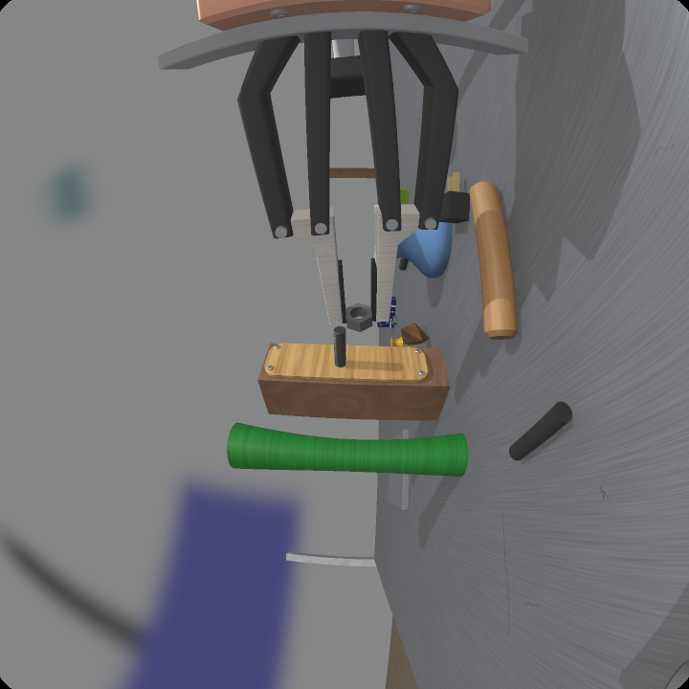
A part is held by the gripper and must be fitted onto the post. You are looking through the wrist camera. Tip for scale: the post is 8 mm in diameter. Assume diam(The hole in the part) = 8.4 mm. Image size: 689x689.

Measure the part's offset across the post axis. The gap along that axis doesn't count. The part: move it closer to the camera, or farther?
Farther
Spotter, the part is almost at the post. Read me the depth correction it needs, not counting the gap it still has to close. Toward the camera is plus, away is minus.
-22.8 mm
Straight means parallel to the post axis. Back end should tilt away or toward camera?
away
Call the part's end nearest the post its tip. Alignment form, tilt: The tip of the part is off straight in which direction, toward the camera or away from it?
The tip is off straight by 8.4° away from the camera.
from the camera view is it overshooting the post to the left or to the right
to the right
